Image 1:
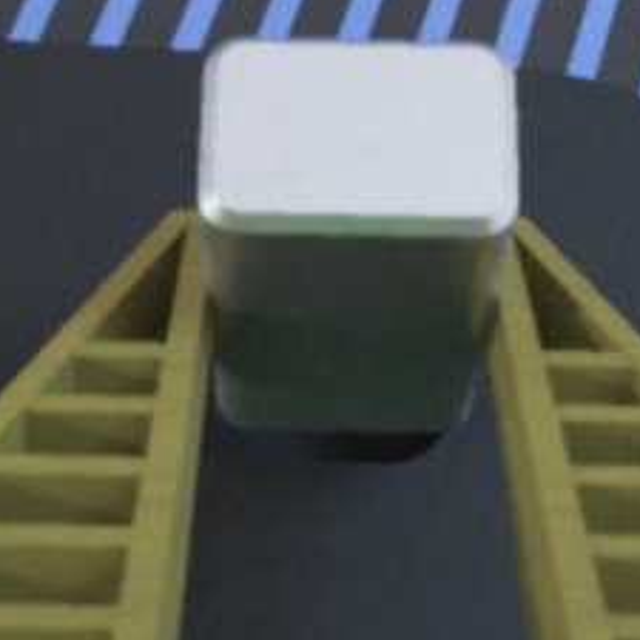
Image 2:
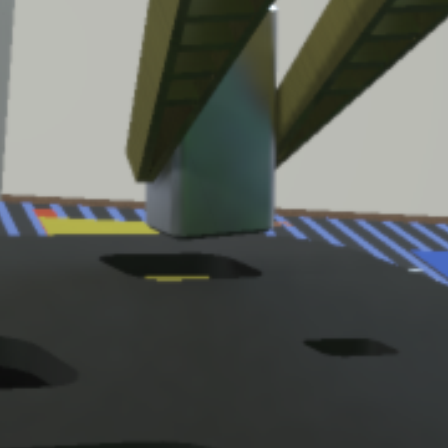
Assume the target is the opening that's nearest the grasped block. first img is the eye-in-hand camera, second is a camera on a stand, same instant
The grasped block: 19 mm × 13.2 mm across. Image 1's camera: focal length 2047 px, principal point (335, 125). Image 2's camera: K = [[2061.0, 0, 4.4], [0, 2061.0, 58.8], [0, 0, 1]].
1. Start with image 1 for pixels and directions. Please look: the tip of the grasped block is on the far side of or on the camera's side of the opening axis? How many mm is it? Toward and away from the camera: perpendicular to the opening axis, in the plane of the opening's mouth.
Camera's side, 2 mm
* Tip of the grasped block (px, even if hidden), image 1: (344, 352)
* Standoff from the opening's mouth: 7 mm
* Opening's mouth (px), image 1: (296, 344)
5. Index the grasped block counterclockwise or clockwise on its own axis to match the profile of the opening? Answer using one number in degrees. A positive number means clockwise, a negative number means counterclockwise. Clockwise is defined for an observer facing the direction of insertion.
0
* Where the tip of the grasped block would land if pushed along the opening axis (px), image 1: (336, 382)
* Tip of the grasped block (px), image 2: (209, 229)
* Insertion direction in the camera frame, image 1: [-0.09, 0.45, 0.89]
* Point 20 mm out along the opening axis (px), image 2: (189, 147)
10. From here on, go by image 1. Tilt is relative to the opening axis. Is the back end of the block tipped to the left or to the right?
left
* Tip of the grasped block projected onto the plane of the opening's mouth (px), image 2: (206, 269)
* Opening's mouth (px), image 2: (180, 265)
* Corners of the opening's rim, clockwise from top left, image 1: (145, 226), (450, 241), (453, 467), (131, 453)
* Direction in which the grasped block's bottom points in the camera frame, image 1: [-0.02, 0.46, 0.89]
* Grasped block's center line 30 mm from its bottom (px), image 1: (355, 183)
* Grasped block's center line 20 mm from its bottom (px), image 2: (210, 109)
